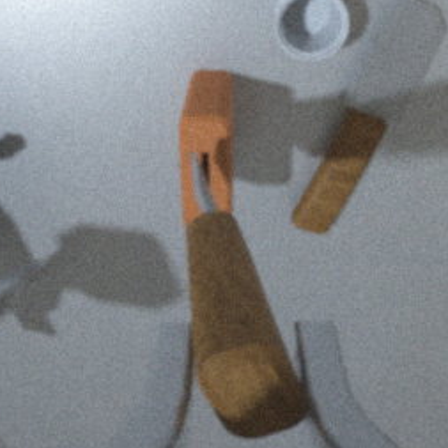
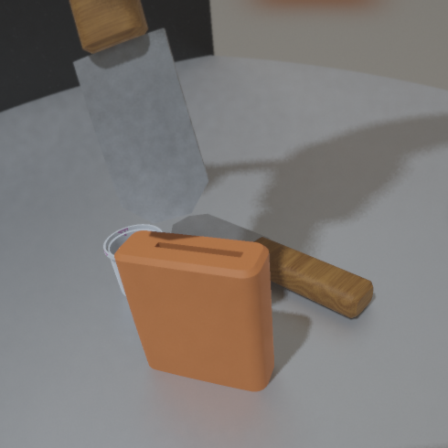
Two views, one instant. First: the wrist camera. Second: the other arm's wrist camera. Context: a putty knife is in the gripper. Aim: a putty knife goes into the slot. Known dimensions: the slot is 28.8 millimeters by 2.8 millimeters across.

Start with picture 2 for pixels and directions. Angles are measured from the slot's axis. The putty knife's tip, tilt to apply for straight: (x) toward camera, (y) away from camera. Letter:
y
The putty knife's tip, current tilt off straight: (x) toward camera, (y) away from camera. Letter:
x
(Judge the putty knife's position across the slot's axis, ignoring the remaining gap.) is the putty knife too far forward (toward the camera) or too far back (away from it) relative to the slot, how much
too far back, 4.4 mm
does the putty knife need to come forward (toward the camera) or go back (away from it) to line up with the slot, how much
forward, 4.4 mm
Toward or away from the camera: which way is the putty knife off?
Away from the camera
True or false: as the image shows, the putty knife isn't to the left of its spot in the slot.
False
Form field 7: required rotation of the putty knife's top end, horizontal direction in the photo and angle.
Right, 9°
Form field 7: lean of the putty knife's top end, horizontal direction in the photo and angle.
Left, 9°
